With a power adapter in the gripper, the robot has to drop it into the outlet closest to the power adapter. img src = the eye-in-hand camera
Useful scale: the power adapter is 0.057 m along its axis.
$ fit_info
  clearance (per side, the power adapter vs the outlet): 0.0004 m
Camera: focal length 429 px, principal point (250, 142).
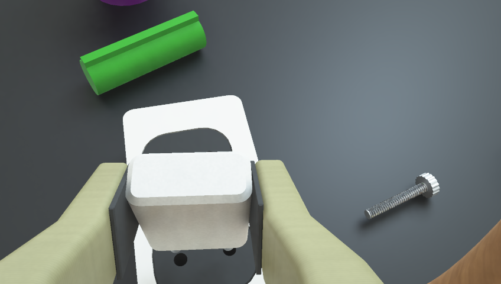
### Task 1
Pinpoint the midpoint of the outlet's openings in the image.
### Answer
(205, 254)

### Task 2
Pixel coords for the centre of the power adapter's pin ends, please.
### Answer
(202, 246)

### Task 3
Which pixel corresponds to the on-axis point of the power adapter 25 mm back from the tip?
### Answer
(197, 221)

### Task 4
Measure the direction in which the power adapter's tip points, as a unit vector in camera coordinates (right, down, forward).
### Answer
[-0.04, 0.52, 0.85]

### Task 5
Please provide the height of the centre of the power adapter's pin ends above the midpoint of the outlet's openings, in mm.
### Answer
9

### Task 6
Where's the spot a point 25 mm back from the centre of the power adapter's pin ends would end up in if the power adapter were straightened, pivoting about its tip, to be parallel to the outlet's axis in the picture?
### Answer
(198, 218)

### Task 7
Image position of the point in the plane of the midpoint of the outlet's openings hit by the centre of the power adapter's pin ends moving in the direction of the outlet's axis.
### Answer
(203, 254)

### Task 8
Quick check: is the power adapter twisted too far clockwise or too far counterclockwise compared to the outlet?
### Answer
clockwise

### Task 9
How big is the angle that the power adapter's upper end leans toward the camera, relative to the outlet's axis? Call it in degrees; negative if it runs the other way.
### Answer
2

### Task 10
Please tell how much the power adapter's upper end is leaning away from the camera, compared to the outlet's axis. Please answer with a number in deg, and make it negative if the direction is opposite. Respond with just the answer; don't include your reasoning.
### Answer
-2

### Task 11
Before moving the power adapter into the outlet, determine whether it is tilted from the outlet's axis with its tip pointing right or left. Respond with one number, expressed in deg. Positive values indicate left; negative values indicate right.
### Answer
-1

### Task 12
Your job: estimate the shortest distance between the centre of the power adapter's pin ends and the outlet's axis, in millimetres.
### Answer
1
